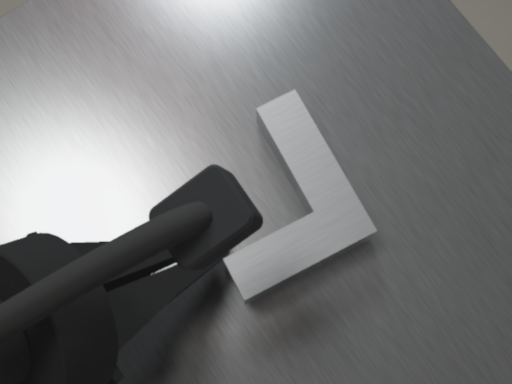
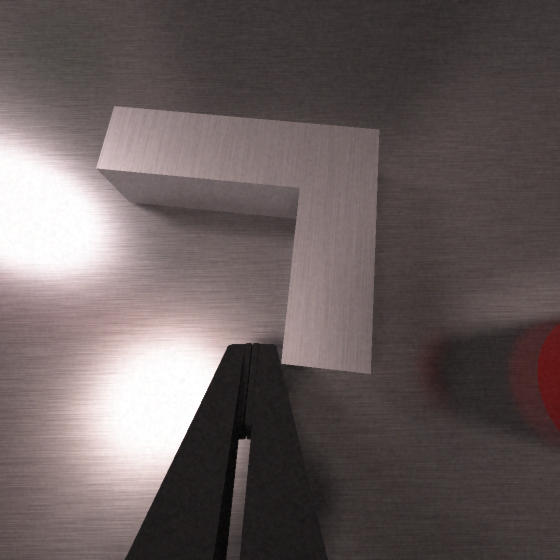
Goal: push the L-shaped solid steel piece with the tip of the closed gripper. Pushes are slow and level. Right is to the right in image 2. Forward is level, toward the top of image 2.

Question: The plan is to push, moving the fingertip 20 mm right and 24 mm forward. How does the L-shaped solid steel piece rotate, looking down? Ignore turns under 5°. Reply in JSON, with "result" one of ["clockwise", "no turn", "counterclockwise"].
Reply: {"result": "counterclockwise"}

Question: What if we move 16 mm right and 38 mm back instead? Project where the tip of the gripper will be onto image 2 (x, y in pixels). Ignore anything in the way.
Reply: (299, 474)

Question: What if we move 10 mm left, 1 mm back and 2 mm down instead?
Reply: (223, 354)
